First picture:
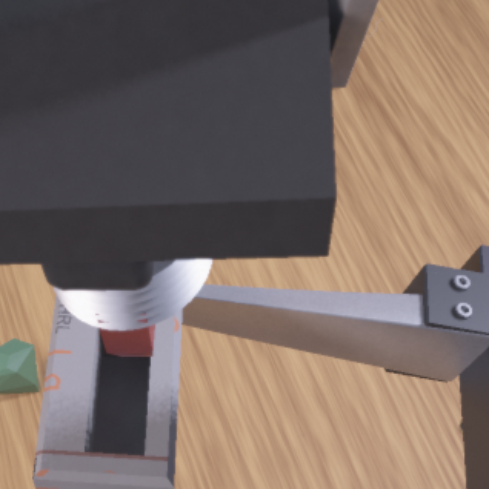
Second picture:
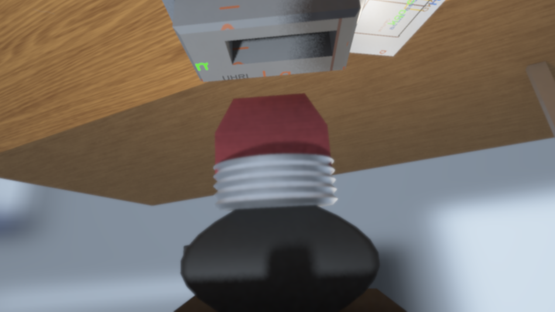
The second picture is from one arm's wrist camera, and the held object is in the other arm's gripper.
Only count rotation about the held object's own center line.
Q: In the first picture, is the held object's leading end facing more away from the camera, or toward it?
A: away

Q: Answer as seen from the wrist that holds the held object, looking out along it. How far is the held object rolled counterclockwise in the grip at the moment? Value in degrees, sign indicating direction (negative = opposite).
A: -8

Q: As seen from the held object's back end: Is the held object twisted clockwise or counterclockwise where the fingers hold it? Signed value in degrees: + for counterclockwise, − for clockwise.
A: -8

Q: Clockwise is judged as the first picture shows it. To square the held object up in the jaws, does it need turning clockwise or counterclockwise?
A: counterclockwise
